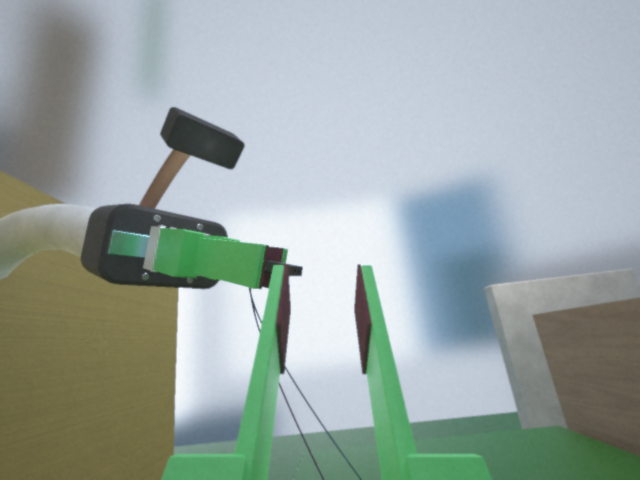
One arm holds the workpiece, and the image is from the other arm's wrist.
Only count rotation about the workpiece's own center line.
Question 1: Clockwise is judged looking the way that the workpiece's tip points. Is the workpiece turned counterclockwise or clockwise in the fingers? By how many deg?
clockwise, 3°
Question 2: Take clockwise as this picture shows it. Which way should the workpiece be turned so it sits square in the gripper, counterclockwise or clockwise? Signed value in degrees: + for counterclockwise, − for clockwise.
-3
